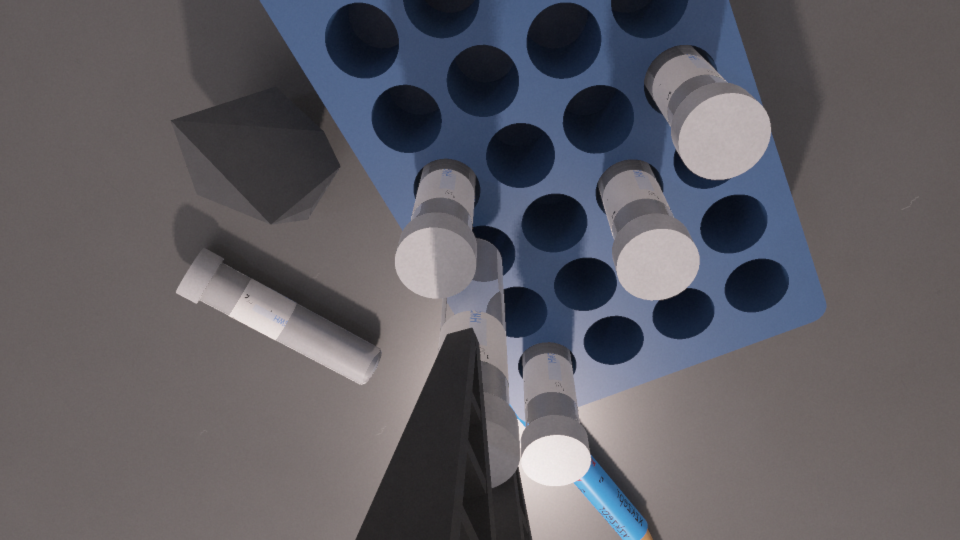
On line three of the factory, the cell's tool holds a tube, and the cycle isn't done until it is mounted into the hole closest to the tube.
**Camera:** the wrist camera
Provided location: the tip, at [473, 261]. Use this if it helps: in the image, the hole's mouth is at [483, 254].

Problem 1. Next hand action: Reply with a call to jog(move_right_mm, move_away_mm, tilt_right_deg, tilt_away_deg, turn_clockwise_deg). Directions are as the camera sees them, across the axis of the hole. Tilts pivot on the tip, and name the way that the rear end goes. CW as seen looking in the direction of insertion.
jog(2.5, 3.2, -1, 0, 0)
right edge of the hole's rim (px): [515, 255]
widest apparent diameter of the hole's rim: 64 px
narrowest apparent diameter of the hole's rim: 56 px
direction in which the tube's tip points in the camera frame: [0.00, -0.50, 0.87]
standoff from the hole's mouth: 9.9 mm
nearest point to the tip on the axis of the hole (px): [482, 272]
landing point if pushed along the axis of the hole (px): [475, 243]
